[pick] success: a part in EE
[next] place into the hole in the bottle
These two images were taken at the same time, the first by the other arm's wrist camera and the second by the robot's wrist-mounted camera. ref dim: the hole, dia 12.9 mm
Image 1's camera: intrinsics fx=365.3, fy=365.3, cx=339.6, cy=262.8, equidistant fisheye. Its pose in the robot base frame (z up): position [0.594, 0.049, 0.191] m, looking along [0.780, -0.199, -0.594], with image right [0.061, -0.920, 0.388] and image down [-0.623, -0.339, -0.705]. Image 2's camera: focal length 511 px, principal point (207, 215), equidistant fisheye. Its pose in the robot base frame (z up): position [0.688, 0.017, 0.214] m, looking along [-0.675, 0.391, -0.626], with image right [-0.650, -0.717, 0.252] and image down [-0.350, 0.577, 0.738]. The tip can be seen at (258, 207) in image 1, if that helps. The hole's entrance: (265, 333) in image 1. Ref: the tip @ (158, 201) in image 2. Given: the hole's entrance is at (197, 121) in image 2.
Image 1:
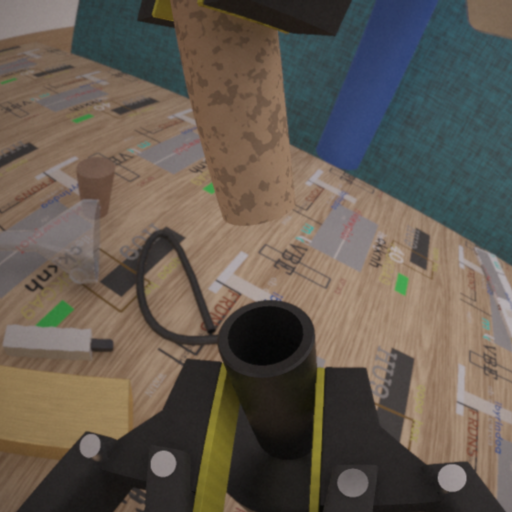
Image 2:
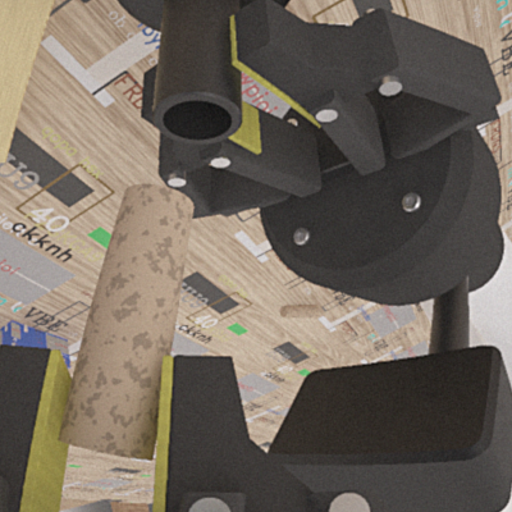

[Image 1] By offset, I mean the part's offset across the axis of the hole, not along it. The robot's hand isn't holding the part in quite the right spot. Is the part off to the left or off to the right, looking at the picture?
It's off to the right.
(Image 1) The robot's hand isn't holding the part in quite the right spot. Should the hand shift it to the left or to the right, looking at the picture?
It should shift it to the left.
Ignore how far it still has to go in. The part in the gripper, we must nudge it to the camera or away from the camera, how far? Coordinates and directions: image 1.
To the camera, 7.7 mm.
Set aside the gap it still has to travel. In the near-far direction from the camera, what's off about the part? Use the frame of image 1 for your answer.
It's too far from the camera.
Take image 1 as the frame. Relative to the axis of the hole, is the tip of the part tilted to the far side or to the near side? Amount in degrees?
8 deg to the near side
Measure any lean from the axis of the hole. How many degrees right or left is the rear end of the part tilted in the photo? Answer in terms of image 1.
4° left.
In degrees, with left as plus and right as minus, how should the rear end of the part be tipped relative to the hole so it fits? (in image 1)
-4°
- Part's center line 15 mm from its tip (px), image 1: (239, 109)
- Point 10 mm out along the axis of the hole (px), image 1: (256, 291)
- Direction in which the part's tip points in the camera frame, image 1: [0.09, 0.82, 0.56]
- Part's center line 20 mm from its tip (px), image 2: (131, 323)
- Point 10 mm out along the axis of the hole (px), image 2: (195, 167)
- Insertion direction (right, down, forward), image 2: [0.02, -0.91, 0.41]
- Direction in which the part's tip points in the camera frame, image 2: [0.17, -0.90, 0.41]
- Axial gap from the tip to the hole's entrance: 19.6 mm
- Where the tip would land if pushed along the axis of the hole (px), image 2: (165, 101)
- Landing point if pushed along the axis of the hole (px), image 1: (272, 299)
